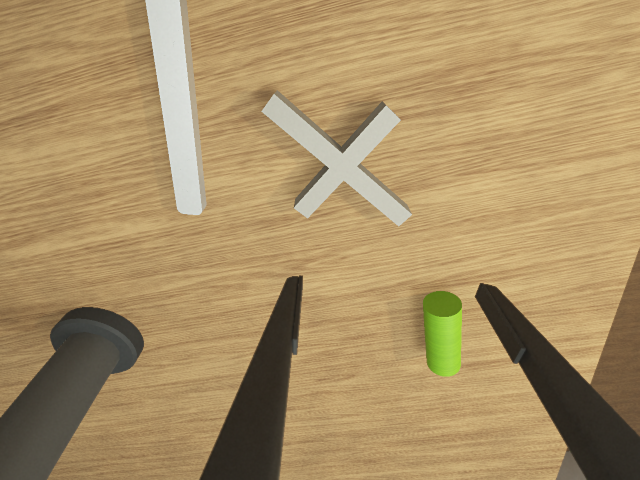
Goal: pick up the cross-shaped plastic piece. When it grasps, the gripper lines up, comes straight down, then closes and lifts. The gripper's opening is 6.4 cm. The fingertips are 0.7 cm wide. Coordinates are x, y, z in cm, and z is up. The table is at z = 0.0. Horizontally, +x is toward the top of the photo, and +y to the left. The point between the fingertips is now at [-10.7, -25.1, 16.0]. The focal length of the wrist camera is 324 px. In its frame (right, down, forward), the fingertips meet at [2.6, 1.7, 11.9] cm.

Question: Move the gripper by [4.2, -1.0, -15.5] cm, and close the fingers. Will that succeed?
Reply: No

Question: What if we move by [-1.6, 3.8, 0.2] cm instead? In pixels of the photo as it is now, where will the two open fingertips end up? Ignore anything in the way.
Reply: [205, 316] and [370, 322]

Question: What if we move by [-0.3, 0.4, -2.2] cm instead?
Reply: [297, 255] and [446, 262]

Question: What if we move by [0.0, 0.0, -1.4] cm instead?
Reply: [305, 259] and [463, 266]

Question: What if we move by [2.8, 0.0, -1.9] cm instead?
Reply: [303, 190] and [475, 198]
